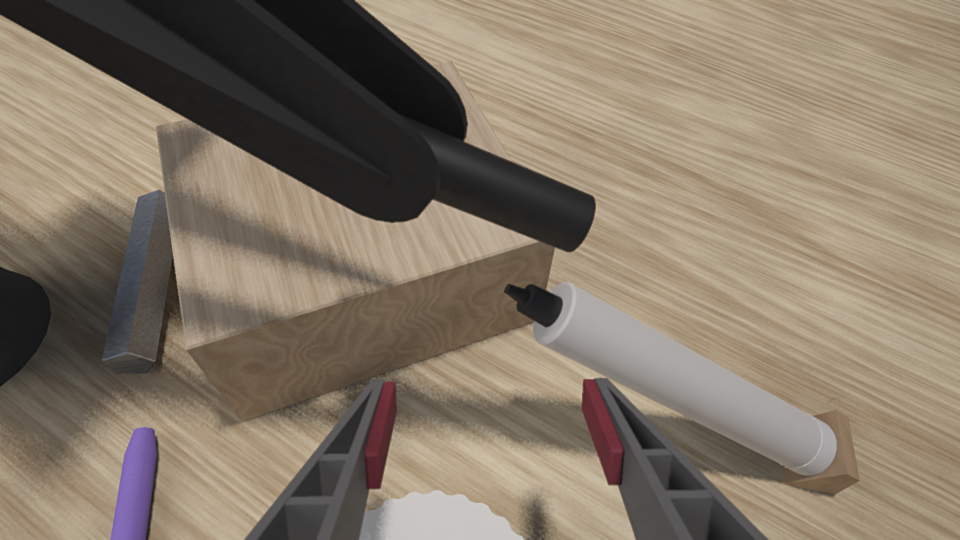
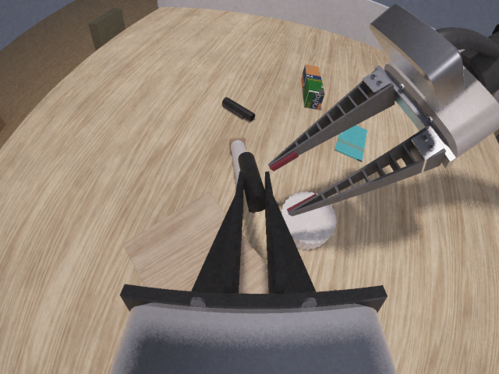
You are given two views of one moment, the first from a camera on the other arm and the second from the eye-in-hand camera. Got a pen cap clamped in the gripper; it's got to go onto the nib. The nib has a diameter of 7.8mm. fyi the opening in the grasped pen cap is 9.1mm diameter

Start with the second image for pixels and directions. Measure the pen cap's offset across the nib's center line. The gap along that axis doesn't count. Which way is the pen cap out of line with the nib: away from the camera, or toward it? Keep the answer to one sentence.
It is out of line toward the camera.

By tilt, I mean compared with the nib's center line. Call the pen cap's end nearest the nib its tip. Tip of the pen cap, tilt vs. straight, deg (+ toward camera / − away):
9.8°

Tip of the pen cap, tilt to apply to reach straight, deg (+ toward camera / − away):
-9.8°

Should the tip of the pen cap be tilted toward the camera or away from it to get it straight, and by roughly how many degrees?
Away from the camera, 9.8°
